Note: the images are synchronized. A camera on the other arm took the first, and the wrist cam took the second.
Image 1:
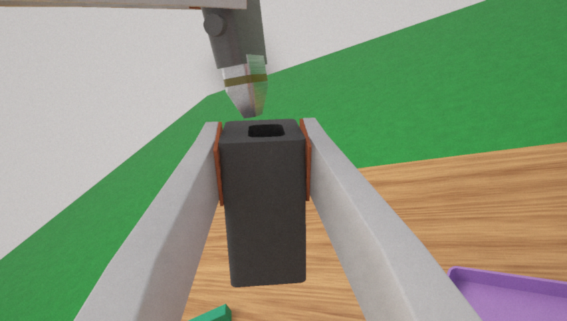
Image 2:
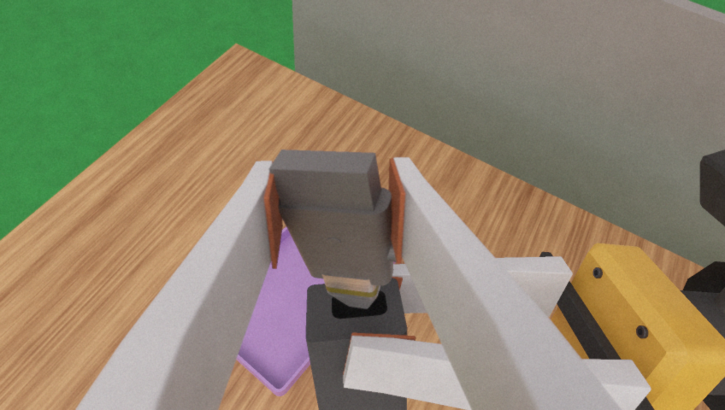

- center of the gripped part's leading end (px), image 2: (359, 302)
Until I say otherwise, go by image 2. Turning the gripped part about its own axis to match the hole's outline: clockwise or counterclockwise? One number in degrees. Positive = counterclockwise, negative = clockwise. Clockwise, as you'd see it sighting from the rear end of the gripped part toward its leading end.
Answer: 21
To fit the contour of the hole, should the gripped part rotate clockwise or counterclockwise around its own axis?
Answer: counterclockwise
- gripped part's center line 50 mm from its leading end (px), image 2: (333, 206)
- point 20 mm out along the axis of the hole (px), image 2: (356, 266)
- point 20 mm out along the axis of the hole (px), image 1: (263, 77)
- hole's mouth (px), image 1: (266, 130)
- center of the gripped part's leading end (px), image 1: (253, 116)
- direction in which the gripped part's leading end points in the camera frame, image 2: [0.16, 0.73, 0.66]
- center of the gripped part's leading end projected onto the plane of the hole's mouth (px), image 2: (360, 312)
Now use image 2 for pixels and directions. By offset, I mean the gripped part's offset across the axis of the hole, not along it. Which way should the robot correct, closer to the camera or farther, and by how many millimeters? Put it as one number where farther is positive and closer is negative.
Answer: +4.7 mm
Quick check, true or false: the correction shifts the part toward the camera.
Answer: False
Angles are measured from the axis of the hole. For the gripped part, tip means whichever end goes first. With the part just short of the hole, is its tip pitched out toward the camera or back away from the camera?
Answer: Back away from the camera
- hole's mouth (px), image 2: (359, 303)
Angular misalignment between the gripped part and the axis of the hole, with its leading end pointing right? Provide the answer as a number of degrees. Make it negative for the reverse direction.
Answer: 7
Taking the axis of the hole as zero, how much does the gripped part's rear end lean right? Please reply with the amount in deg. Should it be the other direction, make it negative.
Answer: -7
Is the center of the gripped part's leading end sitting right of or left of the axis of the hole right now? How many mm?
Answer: right, 0.2 mm
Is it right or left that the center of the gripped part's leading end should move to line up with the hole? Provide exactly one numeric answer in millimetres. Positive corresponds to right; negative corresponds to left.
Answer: -0.2
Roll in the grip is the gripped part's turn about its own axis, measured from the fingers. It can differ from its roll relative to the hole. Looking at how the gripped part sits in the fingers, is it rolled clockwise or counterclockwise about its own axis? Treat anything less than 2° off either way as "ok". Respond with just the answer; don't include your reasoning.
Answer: clockwise
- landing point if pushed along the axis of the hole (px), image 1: (253, 130)
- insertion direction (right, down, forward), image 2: [0.05, 0.83, 0.56]
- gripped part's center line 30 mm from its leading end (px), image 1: (238, 35)
